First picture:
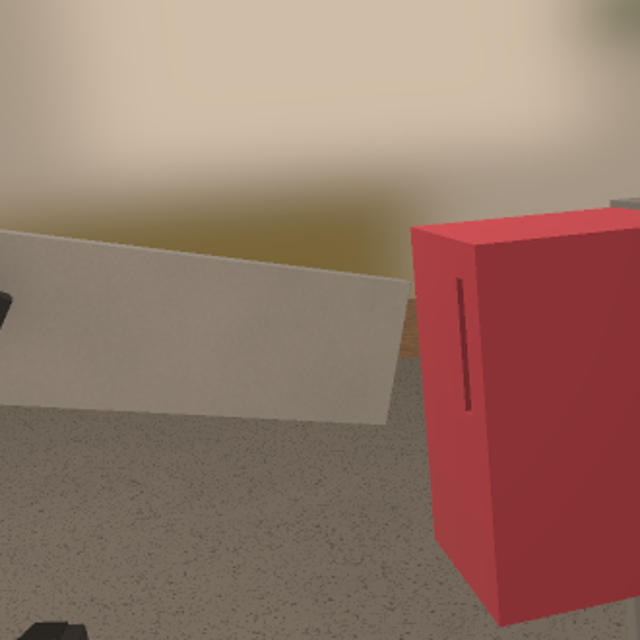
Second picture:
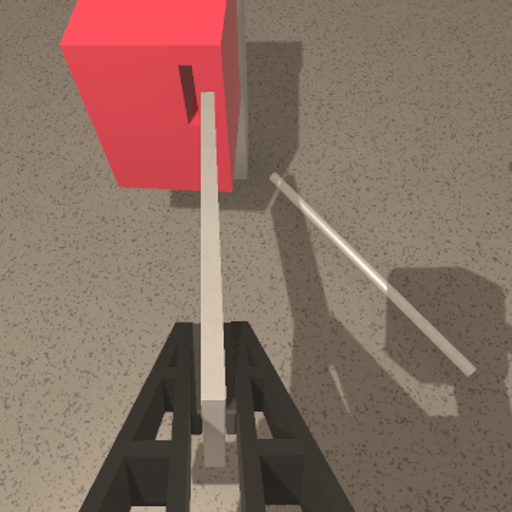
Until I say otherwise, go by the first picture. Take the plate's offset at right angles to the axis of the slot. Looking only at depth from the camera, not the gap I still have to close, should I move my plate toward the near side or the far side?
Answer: Toward the far side.
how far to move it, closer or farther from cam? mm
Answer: farther, 9 mm
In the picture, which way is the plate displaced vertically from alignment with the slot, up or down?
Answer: Up
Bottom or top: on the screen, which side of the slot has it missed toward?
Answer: top
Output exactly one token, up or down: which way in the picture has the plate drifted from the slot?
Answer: up
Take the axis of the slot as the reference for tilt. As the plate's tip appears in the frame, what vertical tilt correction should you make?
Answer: Tip tilted up
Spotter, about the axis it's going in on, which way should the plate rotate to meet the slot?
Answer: Counterclockwise
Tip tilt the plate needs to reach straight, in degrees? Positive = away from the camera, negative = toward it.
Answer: -11°
